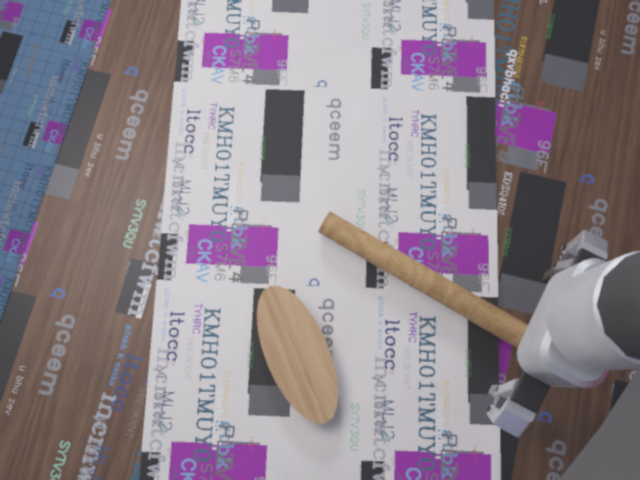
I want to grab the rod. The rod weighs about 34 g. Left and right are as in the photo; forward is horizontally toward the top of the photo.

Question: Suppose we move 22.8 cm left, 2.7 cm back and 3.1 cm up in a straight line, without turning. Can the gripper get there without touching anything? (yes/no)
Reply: yes
